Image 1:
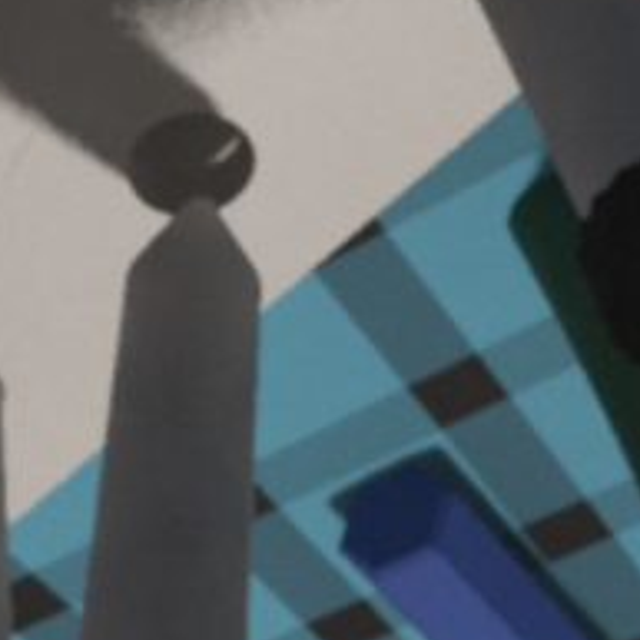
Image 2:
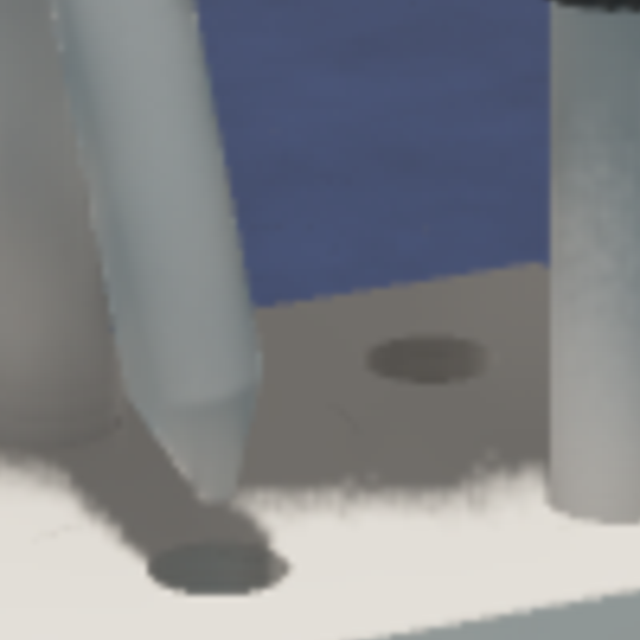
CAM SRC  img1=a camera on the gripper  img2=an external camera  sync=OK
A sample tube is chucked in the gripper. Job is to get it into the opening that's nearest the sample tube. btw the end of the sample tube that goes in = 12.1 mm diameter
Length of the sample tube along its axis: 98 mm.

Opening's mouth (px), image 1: (191, 166)
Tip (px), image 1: (199, 209)
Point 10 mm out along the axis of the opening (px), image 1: (203, 230)
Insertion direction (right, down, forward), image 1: [-0.04, -0.64, 0.77]
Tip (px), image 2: (217, 496)
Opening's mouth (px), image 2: (218, 568)
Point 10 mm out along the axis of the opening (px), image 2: (216, 462)
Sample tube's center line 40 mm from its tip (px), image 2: (133, 62)
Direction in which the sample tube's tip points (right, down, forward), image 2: [0.20, 0.93, 0.30]
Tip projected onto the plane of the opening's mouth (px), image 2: (218, 568)
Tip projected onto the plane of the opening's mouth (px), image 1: (191, 166)
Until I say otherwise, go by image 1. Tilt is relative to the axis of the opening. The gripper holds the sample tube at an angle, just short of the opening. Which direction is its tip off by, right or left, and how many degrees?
Right, 9.9 degrees
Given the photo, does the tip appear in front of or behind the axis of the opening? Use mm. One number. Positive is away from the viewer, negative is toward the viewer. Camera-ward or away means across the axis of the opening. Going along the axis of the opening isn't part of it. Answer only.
0
